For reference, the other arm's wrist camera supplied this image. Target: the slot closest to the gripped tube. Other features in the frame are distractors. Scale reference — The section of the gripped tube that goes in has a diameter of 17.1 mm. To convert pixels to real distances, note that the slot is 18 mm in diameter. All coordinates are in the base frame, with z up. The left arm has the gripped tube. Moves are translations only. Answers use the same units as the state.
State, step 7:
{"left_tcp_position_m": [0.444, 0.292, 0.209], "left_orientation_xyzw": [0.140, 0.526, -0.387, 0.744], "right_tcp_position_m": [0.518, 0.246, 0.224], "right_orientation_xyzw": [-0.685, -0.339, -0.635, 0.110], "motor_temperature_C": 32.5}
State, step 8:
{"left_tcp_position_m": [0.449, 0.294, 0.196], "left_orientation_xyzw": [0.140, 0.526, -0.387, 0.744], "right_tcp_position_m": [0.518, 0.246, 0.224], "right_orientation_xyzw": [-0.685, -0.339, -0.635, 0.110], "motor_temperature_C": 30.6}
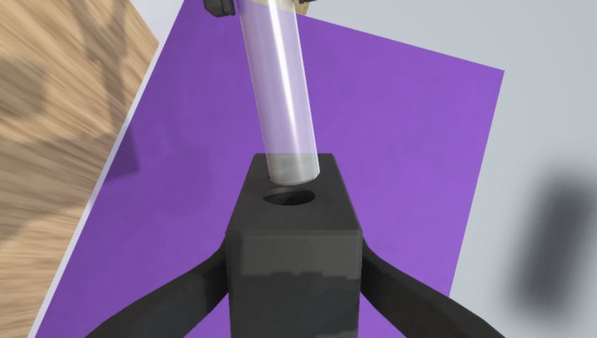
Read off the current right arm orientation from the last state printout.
[-0.685, -0.339, -0.635, 0.110]
